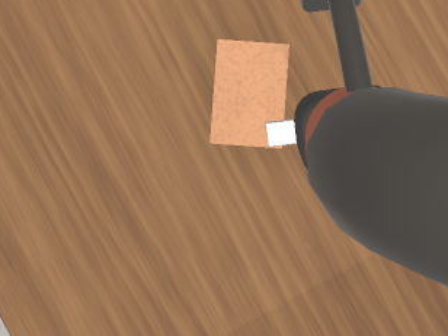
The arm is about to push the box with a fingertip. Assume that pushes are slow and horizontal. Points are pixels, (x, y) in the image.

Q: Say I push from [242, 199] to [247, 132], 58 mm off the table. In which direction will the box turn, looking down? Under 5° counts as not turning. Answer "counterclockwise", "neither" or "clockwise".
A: neither
